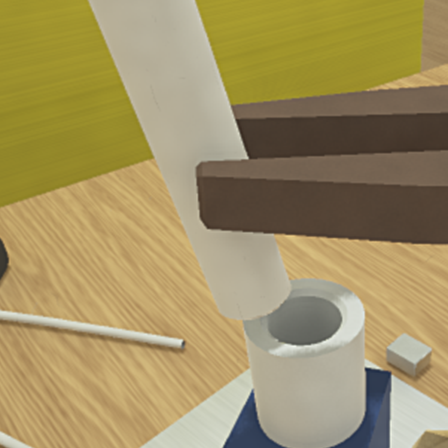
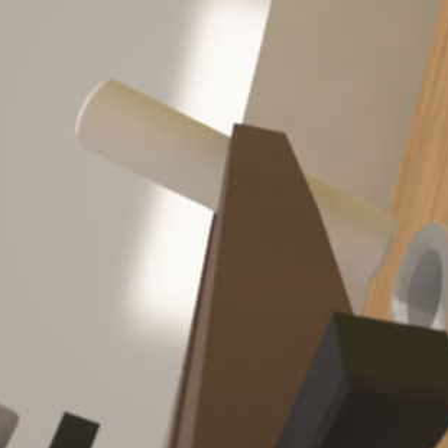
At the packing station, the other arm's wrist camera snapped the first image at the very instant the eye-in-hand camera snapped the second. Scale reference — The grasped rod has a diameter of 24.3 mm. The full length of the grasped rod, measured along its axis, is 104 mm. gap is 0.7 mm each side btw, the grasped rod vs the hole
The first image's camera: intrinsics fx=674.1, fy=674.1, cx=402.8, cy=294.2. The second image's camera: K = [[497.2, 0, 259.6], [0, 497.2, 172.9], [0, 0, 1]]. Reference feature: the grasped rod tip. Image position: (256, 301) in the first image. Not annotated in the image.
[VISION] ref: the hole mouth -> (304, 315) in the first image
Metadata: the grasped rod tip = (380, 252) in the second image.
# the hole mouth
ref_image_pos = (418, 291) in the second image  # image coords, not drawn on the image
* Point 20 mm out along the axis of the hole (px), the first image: (300, 268)
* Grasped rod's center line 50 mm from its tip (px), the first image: (203, 160)
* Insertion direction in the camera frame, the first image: [-0.03, 0.77, 0.64]
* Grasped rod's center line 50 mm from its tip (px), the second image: (240, 183)
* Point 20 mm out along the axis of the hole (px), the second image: (352, 275)
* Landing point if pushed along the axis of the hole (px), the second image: (408, 259)
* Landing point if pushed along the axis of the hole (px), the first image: (259, 322)
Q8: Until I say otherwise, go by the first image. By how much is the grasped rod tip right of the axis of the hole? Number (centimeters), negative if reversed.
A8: -1.50
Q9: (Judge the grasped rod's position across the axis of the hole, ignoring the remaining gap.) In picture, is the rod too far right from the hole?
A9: No
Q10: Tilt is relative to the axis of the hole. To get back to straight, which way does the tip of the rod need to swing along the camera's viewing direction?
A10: Away from the camera
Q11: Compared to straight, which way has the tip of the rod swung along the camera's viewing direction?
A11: Toward the camera
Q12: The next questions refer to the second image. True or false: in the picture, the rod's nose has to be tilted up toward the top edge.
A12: True
